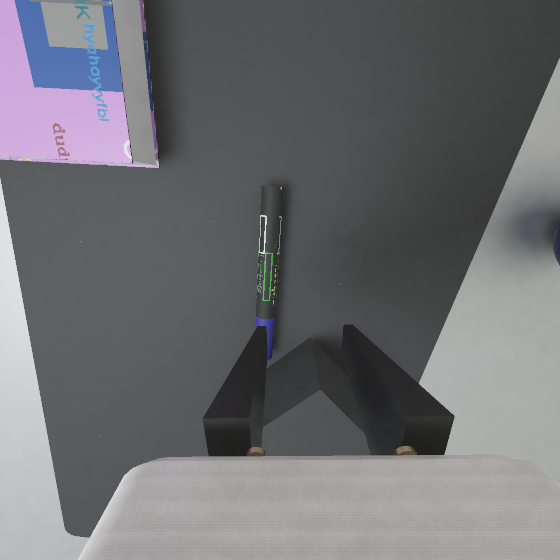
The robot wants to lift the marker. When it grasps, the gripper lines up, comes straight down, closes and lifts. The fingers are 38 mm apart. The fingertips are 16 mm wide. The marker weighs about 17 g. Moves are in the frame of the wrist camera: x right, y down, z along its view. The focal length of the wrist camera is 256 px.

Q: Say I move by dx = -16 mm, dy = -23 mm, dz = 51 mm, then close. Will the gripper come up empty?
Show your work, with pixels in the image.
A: Open fingertips: [248, 290] and [302, 289]
Their height above the table: 31 mm
Way in: clear.
Between the pads: nothing. They close 14 mm short of it.
Answer: Yes.
